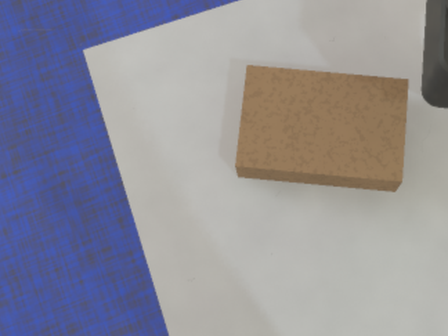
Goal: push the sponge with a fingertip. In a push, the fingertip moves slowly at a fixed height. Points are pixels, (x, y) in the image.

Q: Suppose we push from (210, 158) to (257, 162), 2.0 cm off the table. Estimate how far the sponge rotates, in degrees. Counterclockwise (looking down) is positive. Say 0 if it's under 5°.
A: 6
